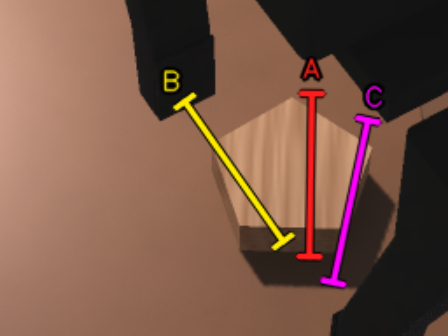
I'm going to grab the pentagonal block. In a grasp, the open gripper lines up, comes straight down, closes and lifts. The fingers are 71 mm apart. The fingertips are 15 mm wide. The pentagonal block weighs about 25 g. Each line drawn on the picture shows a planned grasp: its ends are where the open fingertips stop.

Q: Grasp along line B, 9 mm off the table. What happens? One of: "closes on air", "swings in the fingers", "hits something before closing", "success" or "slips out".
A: hits something before closing
